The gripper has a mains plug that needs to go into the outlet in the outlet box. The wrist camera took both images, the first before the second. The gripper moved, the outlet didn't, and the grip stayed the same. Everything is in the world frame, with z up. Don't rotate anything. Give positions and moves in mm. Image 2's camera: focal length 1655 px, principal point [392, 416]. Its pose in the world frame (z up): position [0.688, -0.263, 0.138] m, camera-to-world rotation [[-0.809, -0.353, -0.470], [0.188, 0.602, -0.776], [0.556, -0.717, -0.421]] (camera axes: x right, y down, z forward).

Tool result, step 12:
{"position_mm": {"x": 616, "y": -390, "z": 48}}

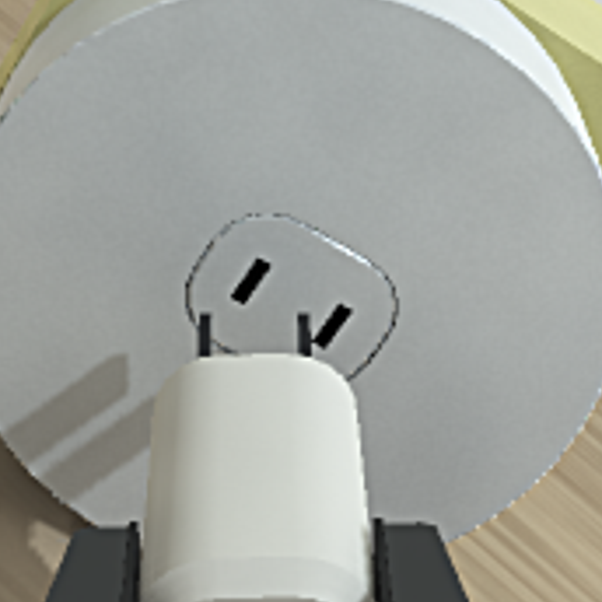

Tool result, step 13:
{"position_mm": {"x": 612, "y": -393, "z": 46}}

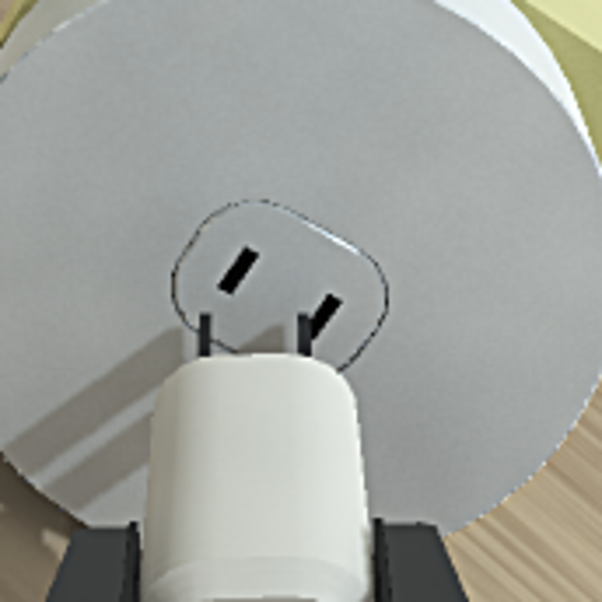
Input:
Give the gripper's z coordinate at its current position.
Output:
46 mm

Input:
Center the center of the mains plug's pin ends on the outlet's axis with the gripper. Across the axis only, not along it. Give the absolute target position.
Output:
{"x": 612, "y": -393, "z": 52}

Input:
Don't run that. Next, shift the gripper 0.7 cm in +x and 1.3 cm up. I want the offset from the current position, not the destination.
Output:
{"x": 7, "y": 0, "z": 13}
